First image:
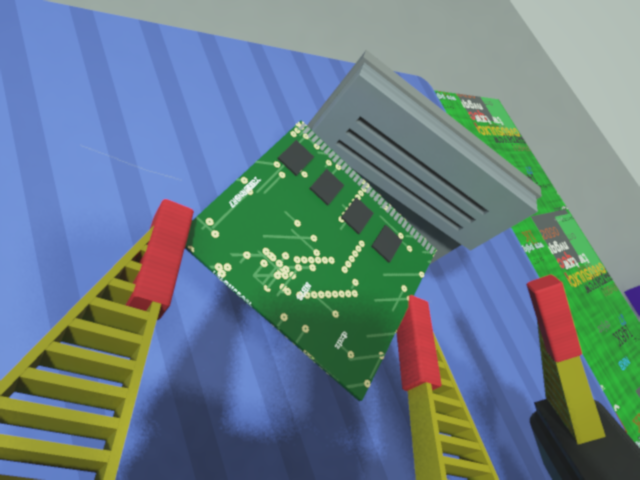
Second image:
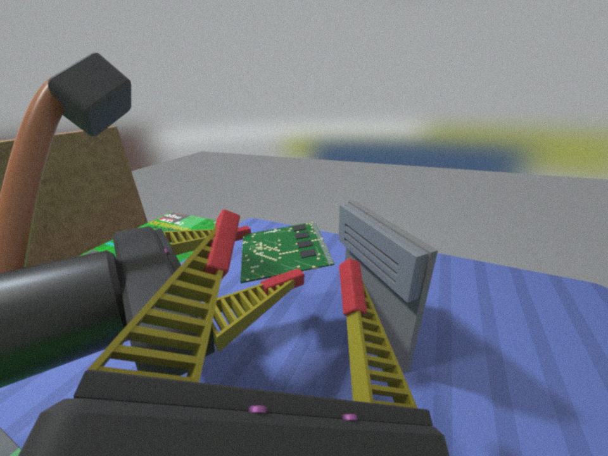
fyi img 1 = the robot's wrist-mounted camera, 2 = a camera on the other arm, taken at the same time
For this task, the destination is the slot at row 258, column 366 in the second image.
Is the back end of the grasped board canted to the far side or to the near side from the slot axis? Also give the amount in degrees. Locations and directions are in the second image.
far side, 14 degrees

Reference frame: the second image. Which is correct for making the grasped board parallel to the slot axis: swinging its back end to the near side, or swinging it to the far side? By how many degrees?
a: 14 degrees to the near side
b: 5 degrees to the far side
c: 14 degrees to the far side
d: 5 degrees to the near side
a

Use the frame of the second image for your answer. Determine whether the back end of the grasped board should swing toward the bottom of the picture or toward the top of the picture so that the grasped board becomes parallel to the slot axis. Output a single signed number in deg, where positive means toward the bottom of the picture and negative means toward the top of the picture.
3

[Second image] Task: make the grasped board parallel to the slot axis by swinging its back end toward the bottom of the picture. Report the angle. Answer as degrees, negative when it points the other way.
3

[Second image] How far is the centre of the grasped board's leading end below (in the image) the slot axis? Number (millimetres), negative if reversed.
-22

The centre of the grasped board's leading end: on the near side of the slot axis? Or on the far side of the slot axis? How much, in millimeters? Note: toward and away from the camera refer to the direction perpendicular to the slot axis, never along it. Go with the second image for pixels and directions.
far side, 10 mm
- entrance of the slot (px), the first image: [402, 187]
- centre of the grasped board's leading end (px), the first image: [369, 187]
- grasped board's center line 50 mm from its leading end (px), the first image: [299, 281]
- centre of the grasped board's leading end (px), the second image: [323, 240]
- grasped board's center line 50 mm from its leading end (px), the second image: [262, 251]
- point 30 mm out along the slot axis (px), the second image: [333, 267]
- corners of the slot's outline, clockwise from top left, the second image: [344, 237], [395, 281], [395, 285], [344, 240]
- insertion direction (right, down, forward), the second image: [0.92, -0.20, 0.33]
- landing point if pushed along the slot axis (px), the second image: [353, 233]
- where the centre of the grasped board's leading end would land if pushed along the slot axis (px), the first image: [381, 142]

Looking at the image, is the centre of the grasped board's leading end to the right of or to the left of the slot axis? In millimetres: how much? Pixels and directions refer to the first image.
left, 12 mm

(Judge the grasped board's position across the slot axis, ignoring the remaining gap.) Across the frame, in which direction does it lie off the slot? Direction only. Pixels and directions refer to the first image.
left

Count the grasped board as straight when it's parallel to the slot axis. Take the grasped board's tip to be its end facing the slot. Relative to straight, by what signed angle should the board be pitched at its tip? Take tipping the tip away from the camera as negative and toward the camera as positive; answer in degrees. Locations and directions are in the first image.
+2°

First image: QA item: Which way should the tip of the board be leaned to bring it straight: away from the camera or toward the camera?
The tip should be leaned 2° toward the camera.
